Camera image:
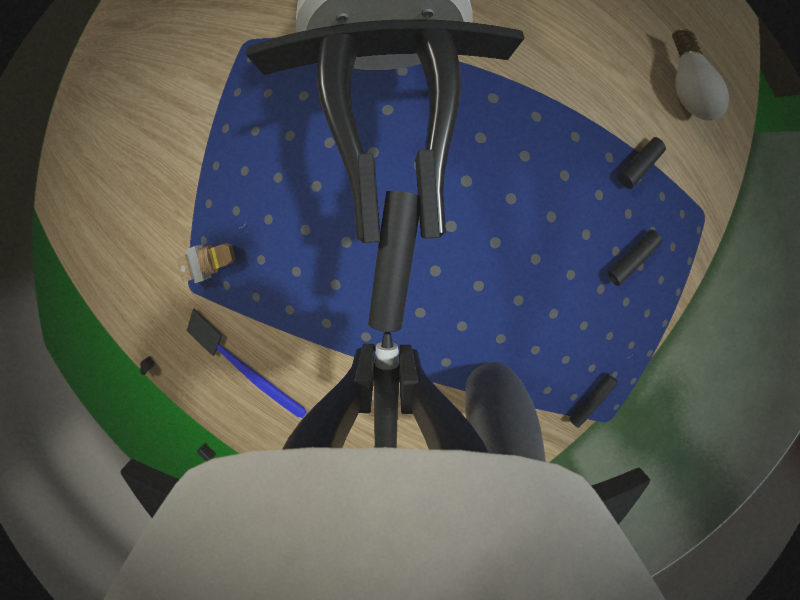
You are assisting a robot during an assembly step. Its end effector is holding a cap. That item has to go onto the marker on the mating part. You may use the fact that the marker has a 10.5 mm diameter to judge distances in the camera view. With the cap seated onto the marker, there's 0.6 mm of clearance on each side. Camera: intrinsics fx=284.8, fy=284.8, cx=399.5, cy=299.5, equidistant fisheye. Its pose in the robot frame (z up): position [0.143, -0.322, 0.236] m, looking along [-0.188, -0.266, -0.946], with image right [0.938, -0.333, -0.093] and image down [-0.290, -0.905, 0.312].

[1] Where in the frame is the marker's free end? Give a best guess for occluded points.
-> [387, 333]
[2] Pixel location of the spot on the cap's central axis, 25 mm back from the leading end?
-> [393, 267]
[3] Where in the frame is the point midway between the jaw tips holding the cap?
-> [401, 239]
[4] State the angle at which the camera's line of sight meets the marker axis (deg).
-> 69
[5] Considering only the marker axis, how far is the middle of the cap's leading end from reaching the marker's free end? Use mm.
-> 2.6 mm
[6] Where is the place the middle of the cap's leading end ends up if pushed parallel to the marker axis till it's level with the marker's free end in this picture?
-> [384, 331]
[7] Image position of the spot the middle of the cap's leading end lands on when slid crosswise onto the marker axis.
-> [387, 327]
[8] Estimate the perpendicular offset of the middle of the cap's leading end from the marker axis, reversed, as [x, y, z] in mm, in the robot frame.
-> [1.3, -0.4, 1.7]
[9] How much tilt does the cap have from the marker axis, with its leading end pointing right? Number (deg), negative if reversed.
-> -6
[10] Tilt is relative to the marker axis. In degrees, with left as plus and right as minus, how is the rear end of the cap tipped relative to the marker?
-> -6°
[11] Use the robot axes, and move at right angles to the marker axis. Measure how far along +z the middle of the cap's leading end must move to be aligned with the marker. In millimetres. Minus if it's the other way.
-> 1.7
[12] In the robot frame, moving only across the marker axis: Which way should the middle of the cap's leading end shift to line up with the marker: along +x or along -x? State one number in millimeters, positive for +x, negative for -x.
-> 1.3
